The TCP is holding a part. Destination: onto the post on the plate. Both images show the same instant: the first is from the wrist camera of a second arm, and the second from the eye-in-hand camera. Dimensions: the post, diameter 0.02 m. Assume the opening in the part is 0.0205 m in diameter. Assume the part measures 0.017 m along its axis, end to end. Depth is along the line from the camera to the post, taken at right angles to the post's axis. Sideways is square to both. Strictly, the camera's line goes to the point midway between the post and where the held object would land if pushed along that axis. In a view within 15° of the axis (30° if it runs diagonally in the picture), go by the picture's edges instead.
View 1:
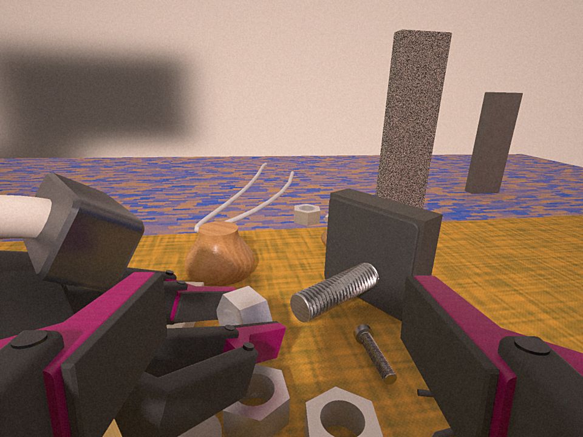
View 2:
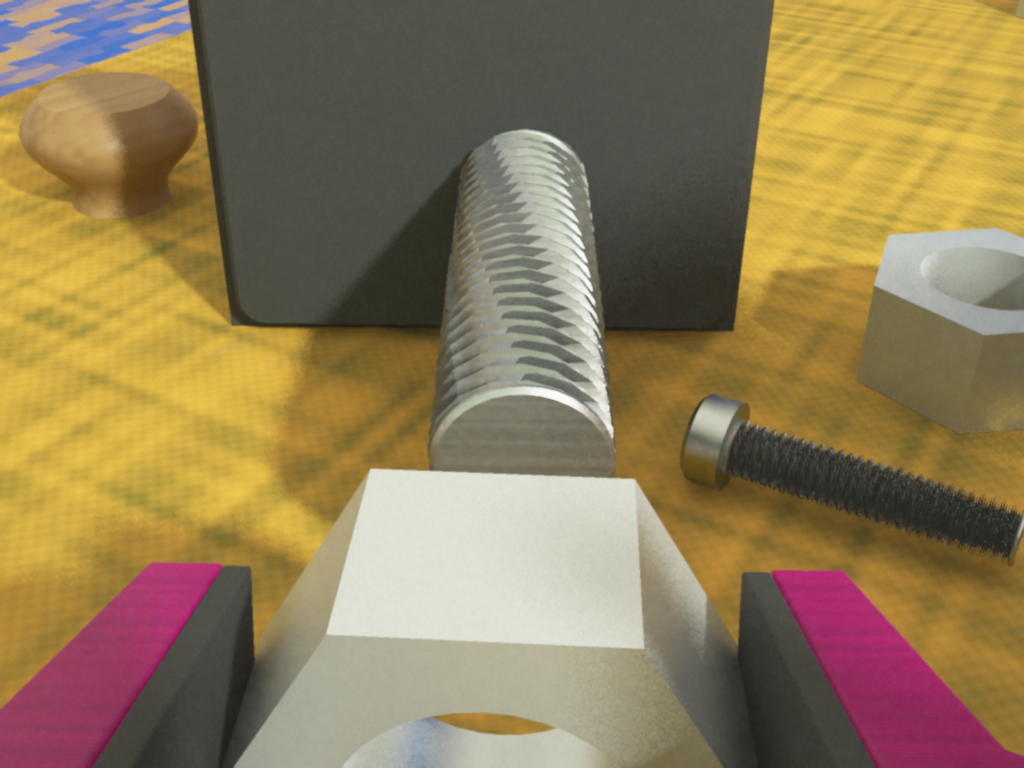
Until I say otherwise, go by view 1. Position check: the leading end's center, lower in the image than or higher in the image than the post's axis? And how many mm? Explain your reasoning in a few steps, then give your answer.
Leading end at [257, 316], post at [299, 308]
Gap along the axis ≈ 31.6 mm
Pushed straight on, it lands at [298, 297]
Its miss has a component of 10.0 px up in the image
Scale that way ≈ 1.61 px/mm
Offset = 10.0 / 1.61 = 6.2 mm
Final answer: Higher, 6.2 mm

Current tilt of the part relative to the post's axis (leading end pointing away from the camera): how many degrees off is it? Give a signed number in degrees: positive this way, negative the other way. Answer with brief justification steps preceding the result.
If it were straight, the part would be seen about 62° from end-on
It's seen about 63° from end-on
Its tail end leans 63 - 62 = 1° away from the camera, so its leading end points towards the camera
Final answer: -1

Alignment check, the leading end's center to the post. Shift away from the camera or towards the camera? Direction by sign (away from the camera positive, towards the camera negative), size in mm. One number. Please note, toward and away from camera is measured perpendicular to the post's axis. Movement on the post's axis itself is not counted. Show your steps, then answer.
View 1: leading end at [257, 316], post at [299, 308]
View 2: leading end at [501, 641], post at [522, 468]
Let g be the gap along the axis, d the offset away from view 1's camera, and s the offset downward in view 1
s ≈ -6.2 mm
In view 1 it looks 24.0 mm out along the axis: 0.82 g + 0.57 d + 0.01 s = 24.0
In view 2 it looks -1.6 mm across the axis (right is positive): -0.75 d + 0.67 s = -1.6
Solving: g = 31.7 mm, d = -3.4 mm
Final answer: +3.4

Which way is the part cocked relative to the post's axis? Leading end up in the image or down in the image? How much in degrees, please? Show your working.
Leading end at [257, 316]
10 mm back along its center line: [242, 322]
If it were straight, that would be at [242, 323]
The difference has a component of 0.9 px up in the image
At about 1.82 px/mm, that's 0.9 / 1.82 = 0.5 mm
Its tail end leans asin(0.5 / 10) = 3° that way, so its leading end points down in the image
Final answer: Down, 3°
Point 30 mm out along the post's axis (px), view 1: [261, 327]
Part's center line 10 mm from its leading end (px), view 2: [492, 741]
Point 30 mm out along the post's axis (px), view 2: [522, 689]
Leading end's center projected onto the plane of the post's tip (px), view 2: [506, 412]

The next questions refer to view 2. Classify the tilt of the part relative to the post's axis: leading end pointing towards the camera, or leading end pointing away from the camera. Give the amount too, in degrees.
Away, 1°

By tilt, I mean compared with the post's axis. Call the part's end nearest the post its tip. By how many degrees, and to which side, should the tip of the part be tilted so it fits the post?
3° to the left
